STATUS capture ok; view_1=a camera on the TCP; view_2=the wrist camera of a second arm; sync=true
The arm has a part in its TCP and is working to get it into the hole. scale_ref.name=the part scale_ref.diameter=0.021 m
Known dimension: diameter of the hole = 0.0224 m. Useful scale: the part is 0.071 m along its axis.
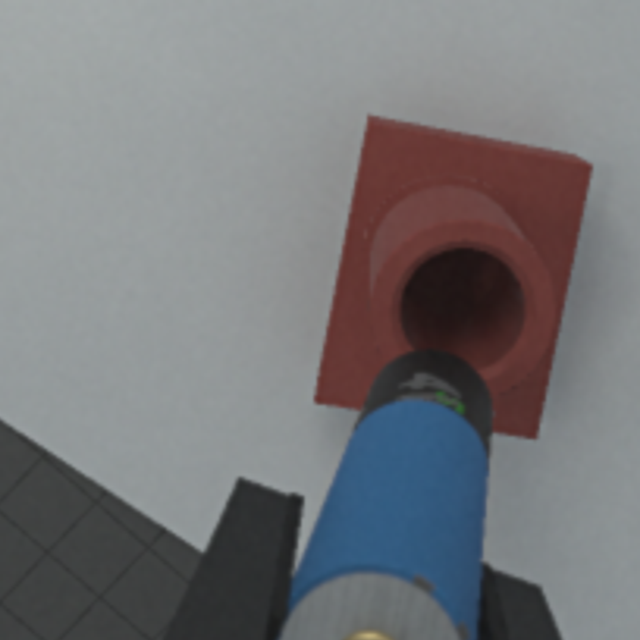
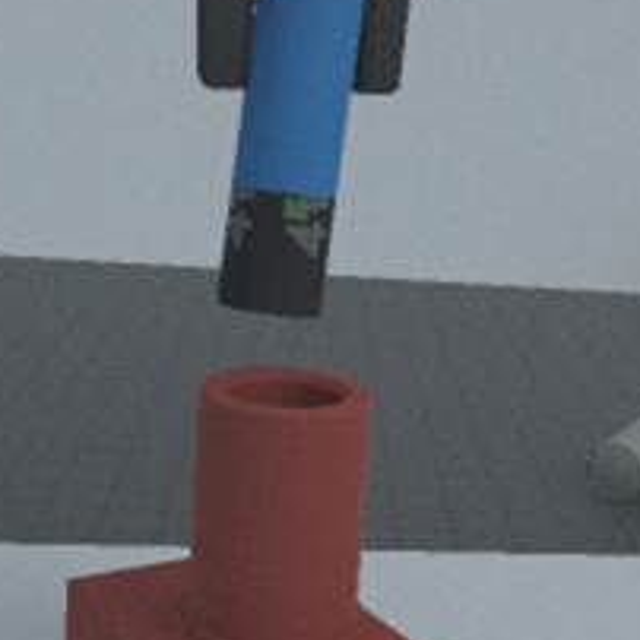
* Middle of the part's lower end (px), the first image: [429, 410]
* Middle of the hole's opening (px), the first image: [463, 312]
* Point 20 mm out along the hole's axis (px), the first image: [474, 344]
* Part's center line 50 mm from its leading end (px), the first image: [393, 563]
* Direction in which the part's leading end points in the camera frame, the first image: [0.06, -0.10, 0.99]
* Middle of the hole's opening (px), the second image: [284, 388]
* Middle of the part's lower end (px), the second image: [267, 310]
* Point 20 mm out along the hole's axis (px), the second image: [290, 285]
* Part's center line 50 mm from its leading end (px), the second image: [301, 59]
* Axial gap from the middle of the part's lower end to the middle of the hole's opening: 1.2 cm
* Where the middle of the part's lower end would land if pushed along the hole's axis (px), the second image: [264, 368]
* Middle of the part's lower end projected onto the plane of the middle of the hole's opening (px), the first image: [426, 387]
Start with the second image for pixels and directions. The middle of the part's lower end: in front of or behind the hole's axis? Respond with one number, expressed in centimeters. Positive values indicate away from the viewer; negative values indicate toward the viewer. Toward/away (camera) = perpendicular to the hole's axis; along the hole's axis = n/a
1.4
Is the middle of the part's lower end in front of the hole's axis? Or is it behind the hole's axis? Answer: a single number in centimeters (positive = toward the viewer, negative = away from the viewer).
-1.4
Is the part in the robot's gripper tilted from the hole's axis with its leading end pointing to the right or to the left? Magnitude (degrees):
Left, 5°
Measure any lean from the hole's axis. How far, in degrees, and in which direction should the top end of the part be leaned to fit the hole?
5° to the left
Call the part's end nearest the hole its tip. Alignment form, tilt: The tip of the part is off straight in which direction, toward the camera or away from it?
The tip is off straight by 7° toward the camera.
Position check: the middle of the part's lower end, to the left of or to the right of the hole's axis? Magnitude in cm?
Left, 0.4 cm
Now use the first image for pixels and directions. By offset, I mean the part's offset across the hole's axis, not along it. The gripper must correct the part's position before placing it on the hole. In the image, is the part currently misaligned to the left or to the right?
To the left
